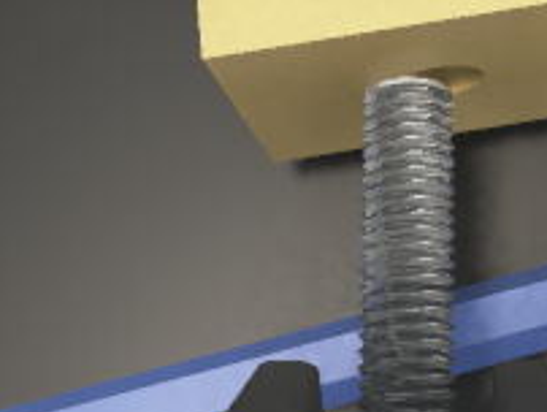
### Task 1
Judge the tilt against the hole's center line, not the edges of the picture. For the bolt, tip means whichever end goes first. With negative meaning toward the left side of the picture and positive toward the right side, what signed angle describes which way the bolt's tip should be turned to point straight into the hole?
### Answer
-8°

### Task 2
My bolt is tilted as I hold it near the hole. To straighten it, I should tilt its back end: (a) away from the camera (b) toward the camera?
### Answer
a

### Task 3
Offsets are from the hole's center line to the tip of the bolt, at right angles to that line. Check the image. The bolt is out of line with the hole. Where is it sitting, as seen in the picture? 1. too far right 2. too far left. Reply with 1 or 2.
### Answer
2

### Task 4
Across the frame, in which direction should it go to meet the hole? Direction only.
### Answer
right
